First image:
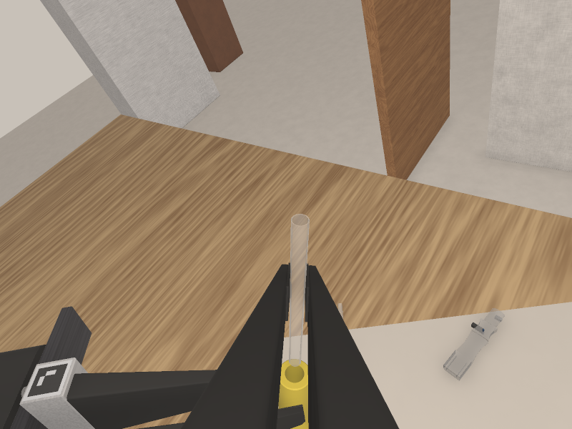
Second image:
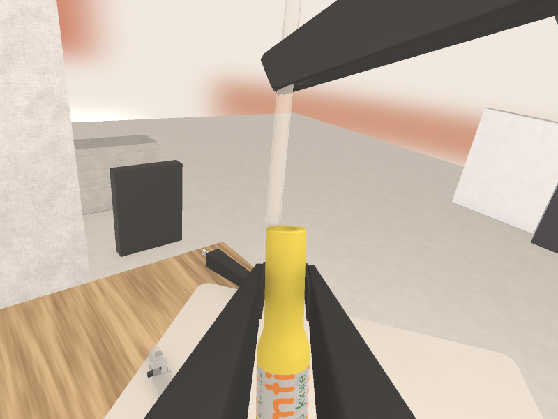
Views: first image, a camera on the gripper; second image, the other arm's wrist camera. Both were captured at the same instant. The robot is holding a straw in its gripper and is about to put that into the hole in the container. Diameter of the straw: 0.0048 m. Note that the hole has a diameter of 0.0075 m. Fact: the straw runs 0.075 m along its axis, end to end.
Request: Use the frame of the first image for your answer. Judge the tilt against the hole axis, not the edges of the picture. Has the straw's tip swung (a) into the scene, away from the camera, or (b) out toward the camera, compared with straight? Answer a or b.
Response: a
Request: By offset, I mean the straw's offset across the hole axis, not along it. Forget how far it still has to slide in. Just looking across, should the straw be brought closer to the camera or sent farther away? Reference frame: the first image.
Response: closer
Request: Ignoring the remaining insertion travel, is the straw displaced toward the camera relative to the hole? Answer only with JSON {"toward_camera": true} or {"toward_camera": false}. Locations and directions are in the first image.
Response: {"toward_camera": false}
